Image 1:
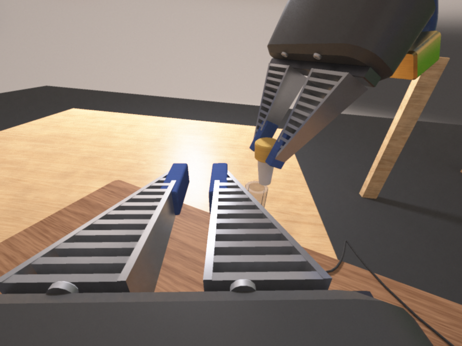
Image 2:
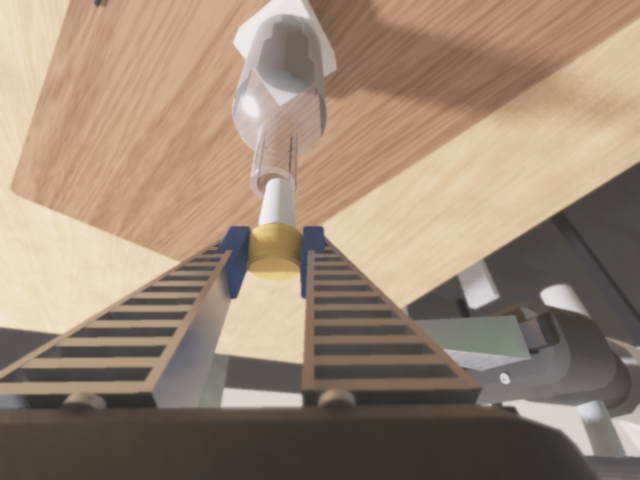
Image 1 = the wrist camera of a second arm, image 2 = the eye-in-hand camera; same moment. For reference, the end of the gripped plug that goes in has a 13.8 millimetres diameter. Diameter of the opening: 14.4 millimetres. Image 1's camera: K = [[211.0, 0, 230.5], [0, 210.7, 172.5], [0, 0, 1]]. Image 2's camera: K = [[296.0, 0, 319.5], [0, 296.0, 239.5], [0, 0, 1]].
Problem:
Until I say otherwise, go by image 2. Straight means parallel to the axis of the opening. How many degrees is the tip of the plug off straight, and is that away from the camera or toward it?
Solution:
6°, toward the camera
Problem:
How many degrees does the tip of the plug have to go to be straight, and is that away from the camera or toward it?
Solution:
6°, away from the camera
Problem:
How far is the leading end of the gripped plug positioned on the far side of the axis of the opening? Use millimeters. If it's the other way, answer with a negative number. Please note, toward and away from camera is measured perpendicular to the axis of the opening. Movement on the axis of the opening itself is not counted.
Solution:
-5.5
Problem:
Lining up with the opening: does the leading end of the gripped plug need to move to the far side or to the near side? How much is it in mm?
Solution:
5.5 mm to the far side
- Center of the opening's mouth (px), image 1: (256, 186)
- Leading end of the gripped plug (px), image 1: (264, 182)
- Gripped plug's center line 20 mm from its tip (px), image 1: (266, 162)
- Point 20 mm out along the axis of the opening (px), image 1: (259, 167)
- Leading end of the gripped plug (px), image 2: (279, 187)
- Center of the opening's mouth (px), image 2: (273, 185)
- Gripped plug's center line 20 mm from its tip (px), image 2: (277, 226)
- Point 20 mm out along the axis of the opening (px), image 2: (269, 219)
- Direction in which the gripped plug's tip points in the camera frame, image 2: [-0.03, -0.85, 0.53]
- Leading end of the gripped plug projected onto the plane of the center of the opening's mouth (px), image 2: (280, 176)
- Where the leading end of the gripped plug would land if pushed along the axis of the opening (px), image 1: (263, 188)
